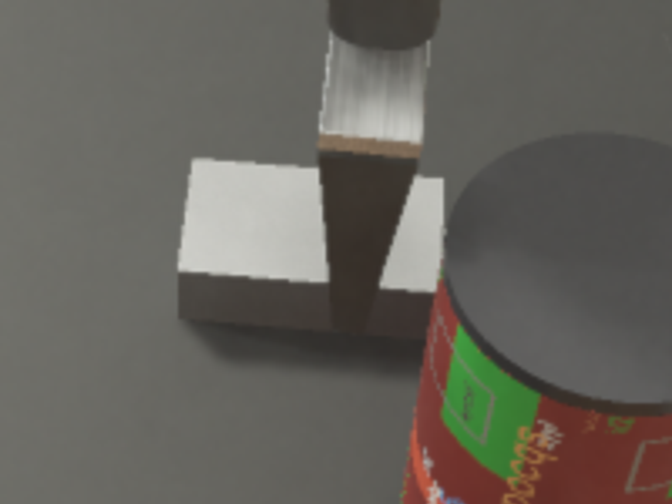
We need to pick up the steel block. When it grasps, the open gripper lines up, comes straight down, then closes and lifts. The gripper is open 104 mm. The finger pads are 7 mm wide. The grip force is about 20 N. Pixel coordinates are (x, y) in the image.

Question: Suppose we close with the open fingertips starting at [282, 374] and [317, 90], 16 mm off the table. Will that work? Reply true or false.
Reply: true
